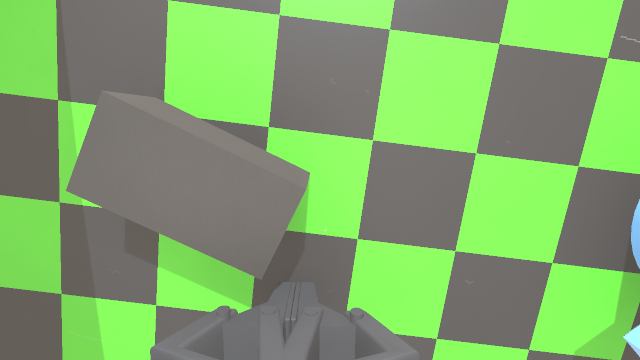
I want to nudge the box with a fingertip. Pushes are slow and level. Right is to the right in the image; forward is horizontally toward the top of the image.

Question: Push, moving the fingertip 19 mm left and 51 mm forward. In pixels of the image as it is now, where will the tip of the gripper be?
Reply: (245, 180)

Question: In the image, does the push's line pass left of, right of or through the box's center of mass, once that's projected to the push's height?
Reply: Right of it

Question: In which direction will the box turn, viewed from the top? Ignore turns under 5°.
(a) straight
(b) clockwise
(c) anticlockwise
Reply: c

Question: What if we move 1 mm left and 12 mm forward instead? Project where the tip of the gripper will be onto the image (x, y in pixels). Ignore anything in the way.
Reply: (292, 275)
